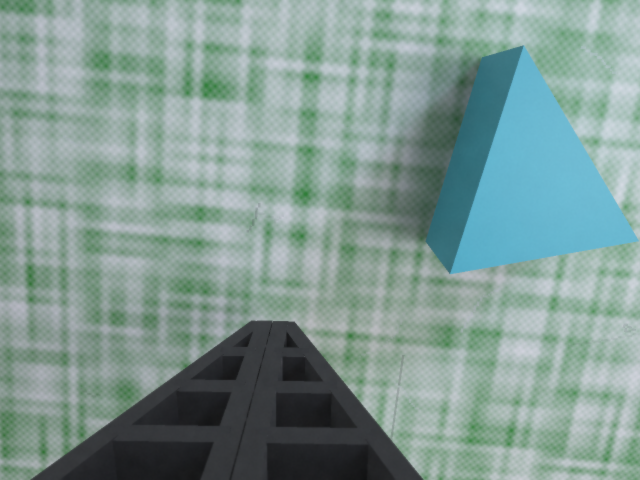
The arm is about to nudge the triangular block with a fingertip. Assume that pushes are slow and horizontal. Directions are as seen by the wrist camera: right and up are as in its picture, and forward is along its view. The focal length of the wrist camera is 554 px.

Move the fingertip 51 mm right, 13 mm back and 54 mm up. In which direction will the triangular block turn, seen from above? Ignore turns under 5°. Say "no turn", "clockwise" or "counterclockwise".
clockwise

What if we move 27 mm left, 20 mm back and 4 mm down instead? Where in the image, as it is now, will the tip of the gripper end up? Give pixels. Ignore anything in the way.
(117, 378)
